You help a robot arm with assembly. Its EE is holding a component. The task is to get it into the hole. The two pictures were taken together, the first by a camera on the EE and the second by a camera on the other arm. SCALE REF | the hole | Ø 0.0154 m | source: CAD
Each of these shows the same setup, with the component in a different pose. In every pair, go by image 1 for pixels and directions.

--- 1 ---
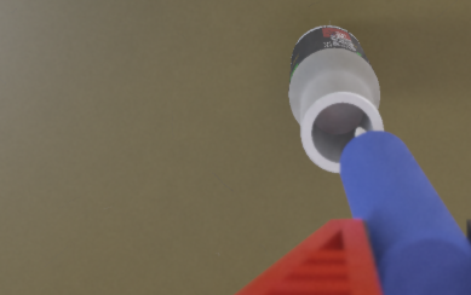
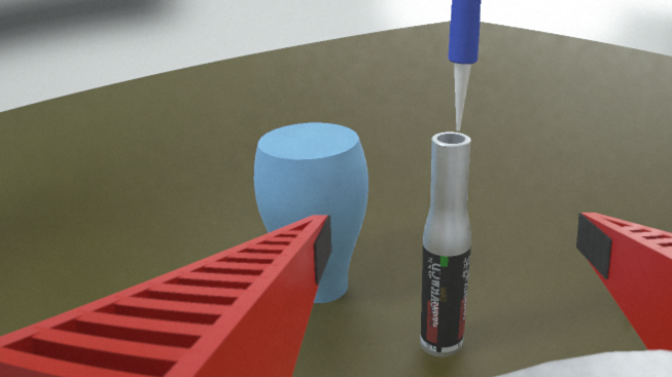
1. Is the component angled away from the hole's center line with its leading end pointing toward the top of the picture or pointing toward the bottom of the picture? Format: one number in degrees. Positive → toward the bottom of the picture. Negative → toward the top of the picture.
0
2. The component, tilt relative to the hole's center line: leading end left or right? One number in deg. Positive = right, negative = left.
-2
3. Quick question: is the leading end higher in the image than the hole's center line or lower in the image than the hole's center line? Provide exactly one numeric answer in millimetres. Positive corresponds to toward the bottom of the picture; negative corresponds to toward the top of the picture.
-1
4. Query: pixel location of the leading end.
[359, 131]
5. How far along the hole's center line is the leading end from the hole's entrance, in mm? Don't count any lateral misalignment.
4 mm

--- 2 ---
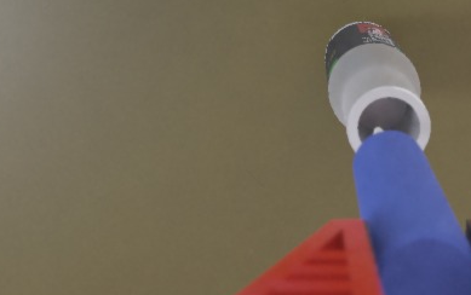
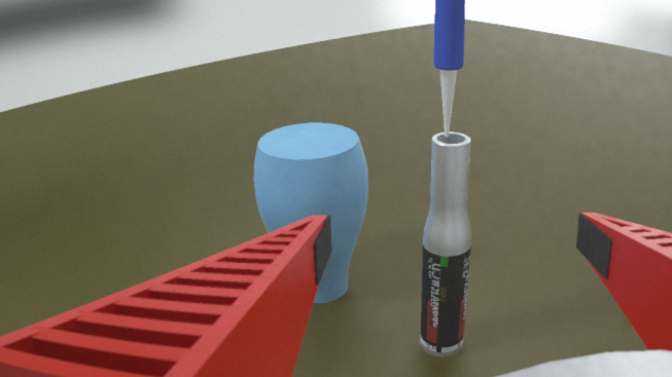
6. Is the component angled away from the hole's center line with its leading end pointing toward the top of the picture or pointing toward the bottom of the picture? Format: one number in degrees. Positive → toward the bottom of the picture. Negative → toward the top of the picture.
0
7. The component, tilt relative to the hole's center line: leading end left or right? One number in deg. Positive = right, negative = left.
0
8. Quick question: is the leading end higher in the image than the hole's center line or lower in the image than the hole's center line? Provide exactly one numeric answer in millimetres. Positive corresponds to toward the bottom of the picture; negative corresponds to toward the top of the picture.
0
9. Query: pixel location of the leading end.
[378, 130]
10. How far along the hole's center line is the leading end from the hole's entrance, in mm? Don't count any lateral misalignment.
2 mm

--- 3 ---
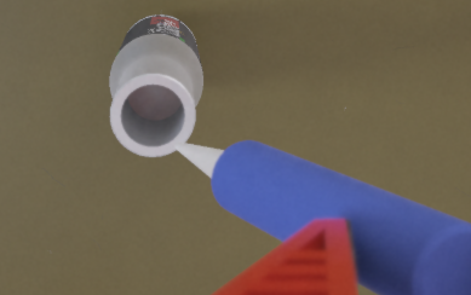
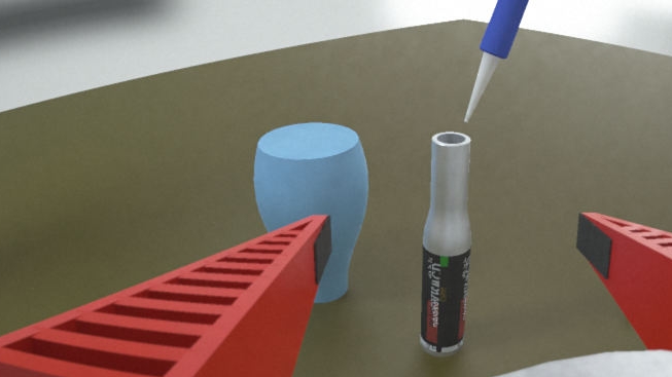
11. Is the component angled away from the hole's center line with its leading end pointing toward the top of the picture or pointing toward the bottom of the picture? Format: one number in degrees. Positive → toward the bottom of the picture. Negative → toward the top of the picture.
+1
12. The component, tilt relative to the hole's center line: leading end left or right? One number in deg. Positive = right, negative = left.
-20
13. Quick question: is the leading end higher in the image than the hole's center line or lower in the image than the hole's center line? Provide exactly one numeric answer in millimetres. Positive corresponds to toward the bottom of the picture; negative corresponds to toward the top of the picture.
+5
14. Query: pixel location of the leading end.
[178, 145]
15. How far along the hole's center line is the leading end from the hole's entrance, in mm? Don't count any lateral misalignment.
11 mm

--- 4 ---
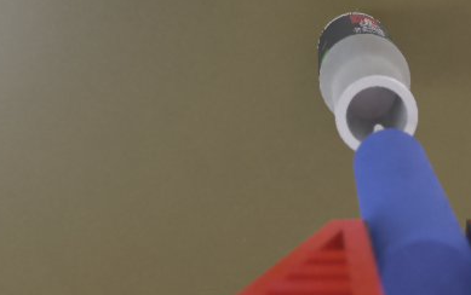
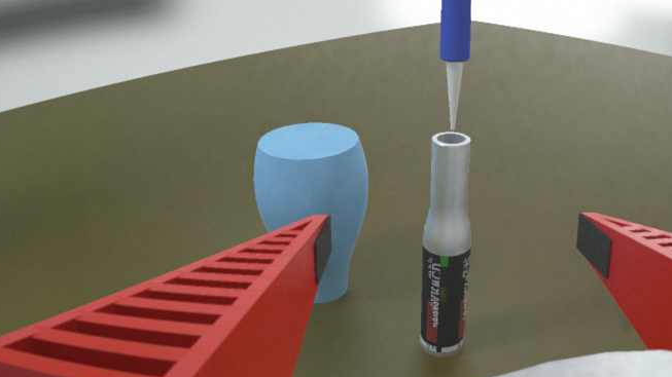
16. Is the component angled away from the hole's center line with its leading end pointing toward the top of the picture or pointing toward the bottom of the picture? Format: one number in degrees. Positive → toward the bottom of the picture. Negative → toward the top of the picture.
0
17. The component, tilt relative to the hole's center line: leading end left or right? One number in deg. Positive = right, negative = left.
0
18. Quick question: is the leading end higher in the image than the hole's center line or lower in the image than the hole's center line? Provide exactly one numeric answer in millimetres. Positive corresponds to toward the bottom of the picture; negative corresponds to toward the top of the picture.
+2
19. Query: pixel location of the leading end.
[378, 128]
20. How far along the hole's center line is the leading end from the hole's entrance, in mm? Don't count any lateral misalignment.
6 mm

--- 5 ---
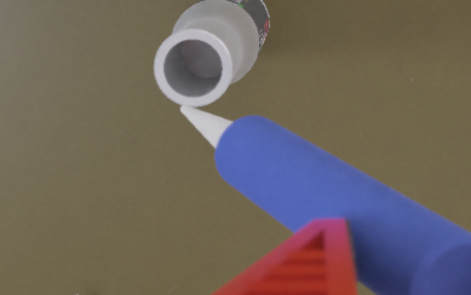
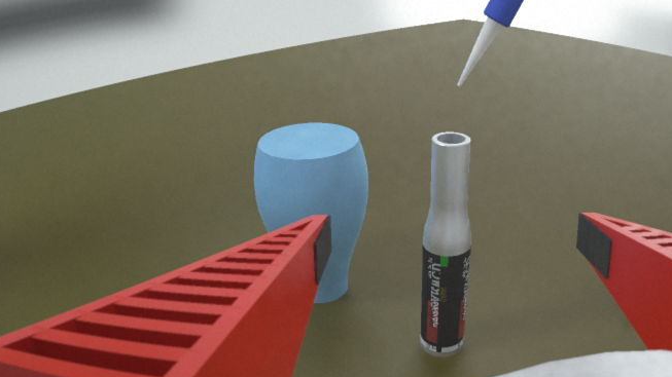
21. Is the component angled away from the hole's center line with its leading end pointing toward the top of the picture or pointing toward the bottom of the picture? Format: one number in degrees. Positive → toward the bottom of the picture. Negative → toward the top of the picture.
-4
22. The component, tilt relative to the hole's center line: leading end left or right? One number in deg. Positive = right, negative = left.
-27
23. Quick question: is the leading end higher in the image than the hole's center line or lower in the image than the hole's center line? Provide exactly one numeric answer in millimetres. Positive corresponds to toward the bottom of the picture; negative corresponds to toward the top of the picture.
+5
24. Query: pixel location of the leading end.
[184, 108]
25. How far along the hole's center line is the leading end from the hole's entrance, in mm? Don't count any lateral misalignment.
30 mm

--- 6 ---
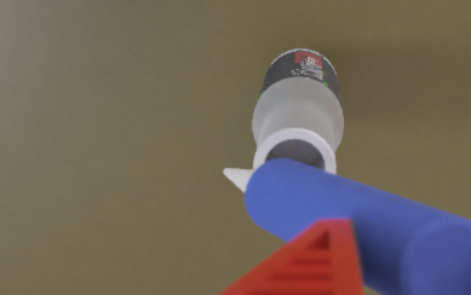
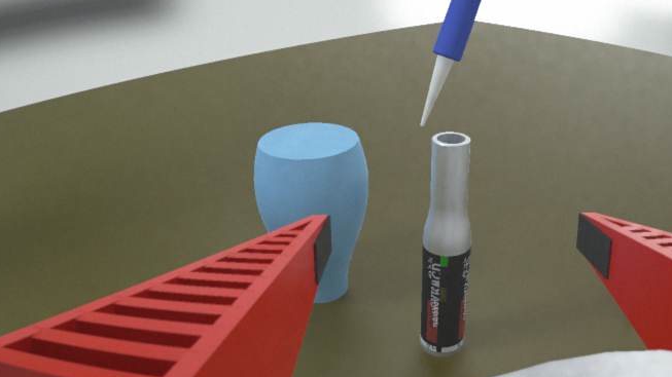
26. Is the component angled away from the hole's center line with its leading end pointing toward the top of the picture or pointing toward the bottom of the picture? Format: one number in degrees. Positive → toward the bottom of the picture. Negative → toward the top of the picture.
+5
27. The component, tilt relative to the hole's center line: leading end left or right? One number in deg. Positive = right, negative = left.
-21
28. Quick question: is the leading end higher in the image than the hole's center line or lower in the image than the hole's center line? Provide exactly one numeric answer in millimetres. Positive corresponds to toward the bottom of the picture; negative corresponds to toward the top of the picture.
-1
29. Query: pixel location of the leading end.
[227, 171]
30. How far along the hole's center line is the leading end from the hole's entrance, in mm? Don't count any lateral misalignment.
8 mm
